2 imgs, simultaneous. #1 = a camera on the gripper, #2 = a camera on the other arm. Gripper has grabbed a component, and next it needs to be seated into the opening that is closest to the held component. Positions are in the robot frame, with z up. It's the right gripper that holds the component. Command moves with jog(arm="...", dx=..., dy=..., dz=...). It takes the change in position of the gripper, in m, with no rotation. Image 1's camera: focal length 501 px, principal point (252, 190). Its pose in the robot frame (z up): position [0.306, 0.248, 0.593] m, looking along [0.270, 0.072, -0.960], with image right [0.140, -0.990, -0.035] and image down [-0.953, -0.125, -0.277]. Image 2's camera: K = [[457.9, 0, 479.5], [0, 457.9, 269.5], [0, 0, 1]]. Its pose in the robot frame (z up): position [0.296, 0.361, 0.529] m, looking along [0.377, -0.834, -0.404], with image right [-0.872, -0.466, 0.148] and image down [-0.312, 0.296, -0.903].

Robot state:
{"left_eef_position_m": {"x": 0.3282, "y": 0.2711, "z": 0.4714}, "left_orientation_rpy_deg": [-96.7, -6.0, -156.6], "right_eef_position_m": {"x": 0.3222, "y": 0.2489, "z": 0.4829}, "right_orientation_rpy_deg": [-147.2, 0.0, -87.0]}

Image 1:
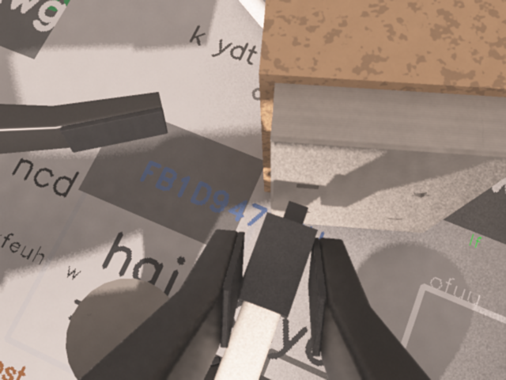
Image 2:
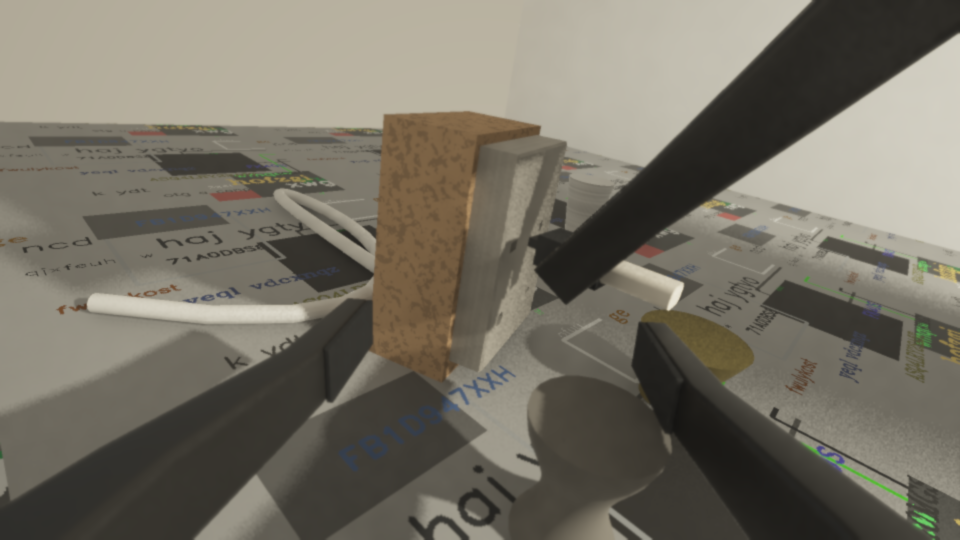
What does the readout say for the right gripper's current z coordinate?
0.4829
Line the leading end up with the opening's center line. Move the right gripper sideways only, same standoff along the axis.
jog(arm="right", dx=0.0001, dy=-0.0019, dz=-0.0041)
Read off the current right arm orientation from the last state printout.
[-147.2, 0.0, -87.0]
